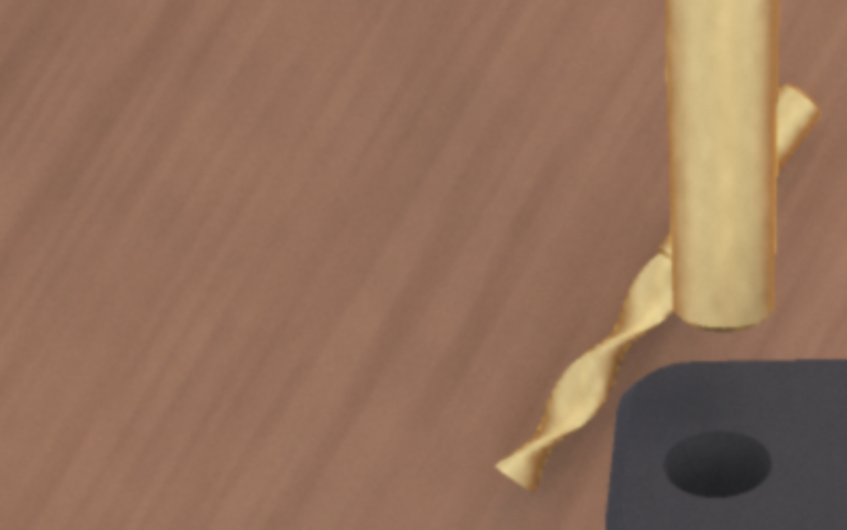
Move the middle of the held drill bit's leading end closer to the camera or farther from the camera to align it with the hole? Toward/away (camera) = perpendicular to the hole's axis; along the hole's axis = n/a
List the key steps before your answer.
Leading end at (723, 314), hole at (717, 463)
Gap along the axis ≈ 8.2 mm
Pushed straight in, it lands at (726, 390)
Its miss has a component of 72.7 px farther from the camera
Scale that way ≈ 6.79 px/mm
Offset = 72.7 / 6.79 = 10.7 mm
Answer: Closer
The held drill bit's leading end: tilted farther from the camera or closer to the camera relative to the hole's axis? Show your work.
Leading end at (723, 314)
20 mm back along its center line: (722, 88)
If it were straight, that would be at (717, 99)
The difference has a component of 12.3 px farther from the camera
At about 5.25 px/mm, that's 12.3 / 5.25 = 2.3 mm
Its back end leans asin(2.3 / 20) = 7° that way, so its leading end points closer to the camera
Answer: Closer
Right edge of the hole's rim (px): (772, 461)
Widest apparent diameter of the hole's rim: 108 px
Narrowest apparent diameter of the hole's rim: 66 px
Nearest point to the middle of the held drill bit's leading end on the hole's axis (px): (715, 384)
